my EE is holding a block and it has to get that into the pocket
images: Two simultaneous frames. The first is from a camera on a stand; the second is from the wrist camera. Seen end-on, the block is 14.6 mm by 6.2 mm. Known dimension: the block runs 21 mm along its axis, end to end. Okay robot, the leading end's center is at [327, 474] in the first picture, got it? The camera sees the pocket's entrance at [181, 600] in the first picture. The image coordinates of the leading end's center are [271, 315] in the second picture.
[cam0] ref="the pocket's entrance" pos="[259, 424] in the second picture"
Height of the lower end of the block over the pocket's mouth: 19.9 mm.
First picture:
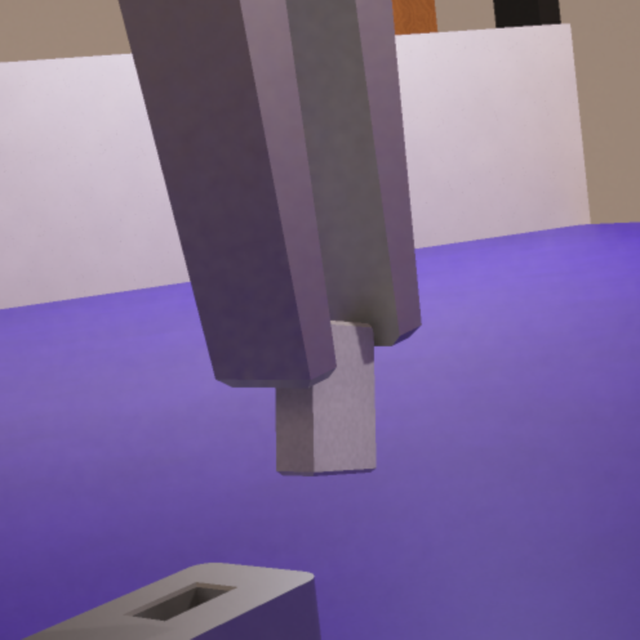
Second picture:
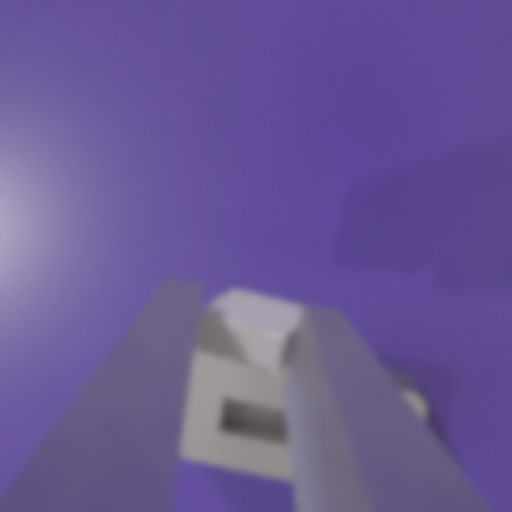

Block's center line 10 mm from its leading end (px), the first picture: [326, 399]
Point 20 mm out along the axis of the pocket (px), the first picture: [165, 467]
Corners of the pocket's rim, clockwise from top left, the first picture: [127, 614], [196, 583], [233, 587], [164, 619]
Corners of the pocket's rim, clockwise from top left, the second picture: [224, 399], [301, 415], [293, 448], [218, 432]
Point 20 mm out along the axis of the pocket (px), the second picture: [250, 462]
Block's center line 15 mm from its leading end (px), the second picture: [247, 335]
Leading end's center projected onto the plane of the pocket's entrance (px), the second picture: [278, 290]
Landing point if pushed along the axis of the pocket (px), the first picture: [343, 617]

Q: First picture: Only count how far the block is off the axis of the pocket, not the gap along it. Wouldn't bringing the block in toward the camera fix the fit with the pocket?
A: No

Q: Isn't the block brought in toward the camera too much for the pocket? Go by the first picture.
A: Yes

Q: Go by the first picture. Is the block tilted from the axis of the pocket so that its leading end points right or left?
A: Left

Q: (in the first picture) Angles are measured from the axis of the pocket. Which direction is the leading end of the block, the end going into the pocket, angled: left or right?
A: left

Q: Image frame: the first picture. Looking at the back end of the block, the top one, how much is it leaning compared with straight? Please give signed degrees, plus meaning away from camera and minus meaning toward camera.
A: +9°

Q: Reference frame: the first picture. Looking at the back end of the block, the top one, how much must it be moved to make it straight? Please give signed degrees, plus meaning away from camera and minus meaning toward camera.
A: -9°
